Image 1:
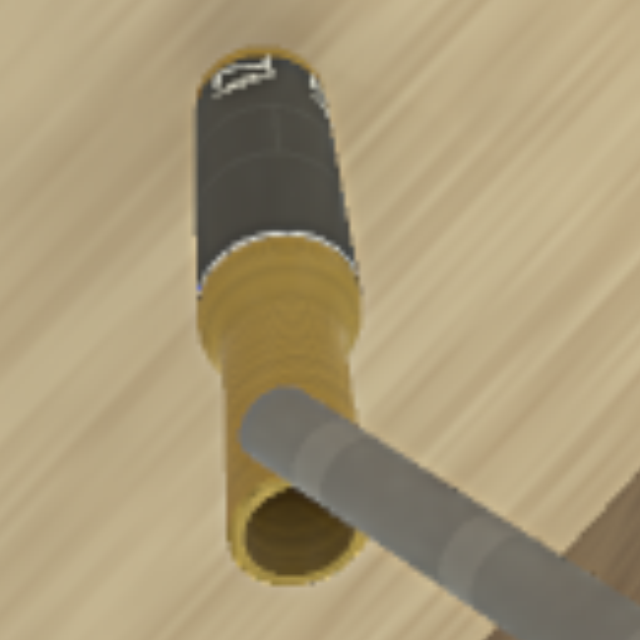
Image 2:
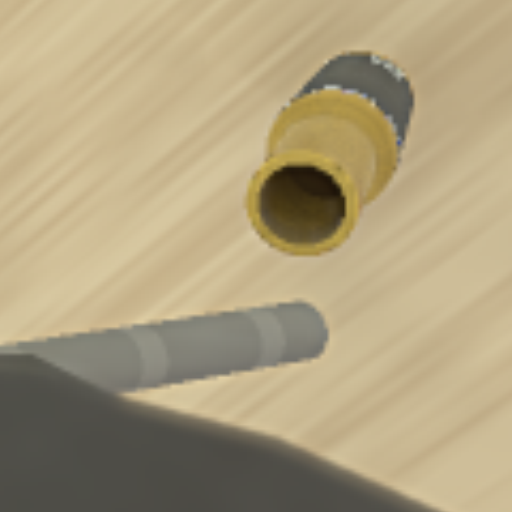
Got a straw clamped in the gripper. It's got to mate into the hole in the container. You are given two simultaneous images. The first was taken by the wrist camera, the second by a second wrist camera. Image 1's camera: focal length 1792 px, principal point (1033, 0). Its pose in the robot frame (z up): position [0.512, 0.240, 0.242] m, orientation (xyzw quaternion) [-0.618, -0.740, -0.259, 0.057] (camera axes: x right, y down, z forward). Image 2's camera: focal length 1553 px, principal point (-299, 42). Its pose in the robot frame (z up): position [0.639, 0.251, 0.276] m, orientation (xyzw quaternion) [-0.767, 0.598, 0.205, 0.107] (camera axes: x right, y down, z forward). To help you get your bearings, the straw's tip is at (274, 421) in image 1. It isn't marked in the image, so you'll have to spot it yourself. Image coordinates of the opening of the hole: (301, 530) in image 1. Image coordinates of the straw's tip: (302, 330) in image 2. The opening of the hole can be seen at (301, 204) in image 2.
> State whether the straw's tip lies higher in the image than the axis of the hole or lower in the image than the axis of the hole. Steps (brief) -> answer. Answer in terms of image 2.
Leading end at (302, 330), hole at (301, 204)
Gap along the axis ≈ 3.3 mm
Pushed straight in, it lands at (305, 322)
Its miss has a component of 117.5 px down in the image
Scale that way ≈ 9.18 px/mm
Offset = 117.5 / 9.18 = 12.8 mm
Answer: lower
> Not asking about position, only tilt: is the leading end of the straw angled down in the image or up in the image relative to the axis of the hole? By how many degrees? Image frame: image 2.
down, 3 degrees
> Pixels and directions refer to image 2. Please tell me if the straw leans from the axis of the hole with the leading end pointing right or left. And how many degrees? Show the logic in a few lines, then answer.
Leading end at (302, 330)
30 mm back along its center line: (106, 362)
If it were straight, that would be at (269, 414)
The difference has a component of 171.9 px left
At about 11.39 px/mm, that's 171.9 / 11.39 = 15.1 mm
Its back end leans asin(15.1 / 30) = 30° that way, so its leading end points right
Answer: right, 30 degrees
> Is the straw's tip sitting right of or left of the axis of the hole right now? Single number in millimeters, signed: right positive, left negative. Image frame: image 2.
+0.8
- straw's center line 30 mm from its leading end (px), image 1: (519, 583)
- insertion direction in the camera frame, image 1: [-0.40, -0.31, 0.86]
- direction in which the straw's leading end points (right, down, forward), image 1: [-0.81, -0.26, 0.53]
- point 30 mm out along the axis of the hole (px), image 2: (268, 262)
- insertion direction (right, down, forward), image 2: [0.44, -0.08, 0.89]
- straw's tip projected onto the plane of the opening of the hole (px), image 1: (273, 400)
